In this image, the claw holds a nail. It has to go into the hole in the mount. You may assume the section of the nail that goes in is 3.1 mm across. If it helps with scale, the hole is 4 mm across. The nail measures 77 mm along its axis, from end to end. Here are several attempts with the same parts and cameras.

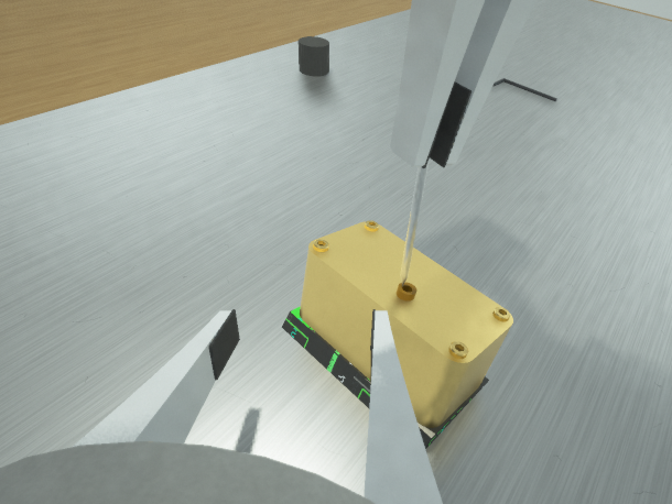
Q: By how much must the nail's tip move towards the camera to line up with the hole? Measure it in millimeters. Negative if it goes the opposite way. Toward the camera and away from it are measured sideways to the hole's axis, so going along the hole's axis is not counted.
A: 0.8

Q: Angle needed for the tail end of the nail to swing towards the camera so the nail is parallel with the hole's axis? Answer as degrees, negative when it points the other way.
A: -4

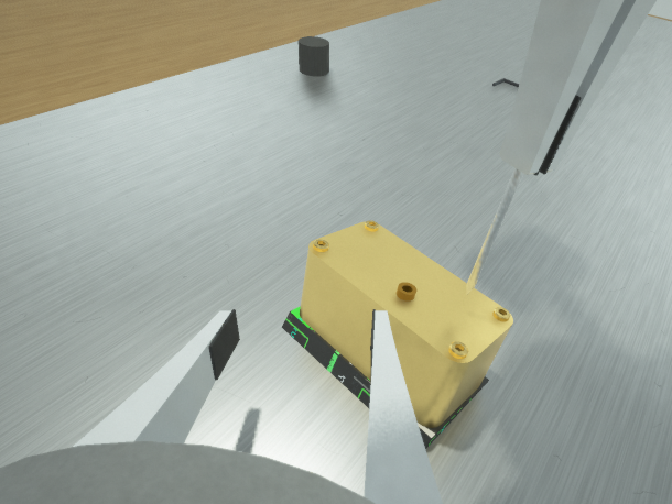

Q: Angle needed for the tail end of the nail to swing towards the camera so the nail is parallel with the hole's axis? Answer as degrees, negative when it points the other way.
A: 0

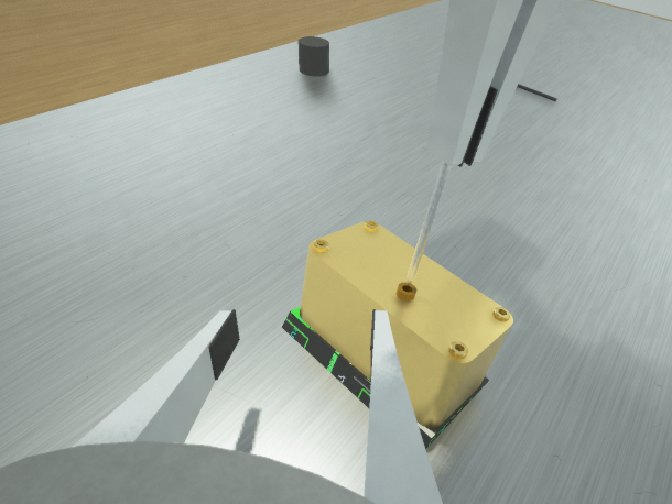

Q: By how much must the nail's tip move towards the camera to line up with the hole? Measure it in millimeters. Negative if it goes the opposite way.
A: 0.0

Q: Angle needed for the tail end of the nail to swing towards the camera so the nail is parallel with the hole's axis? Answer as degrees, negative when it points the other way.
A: 0
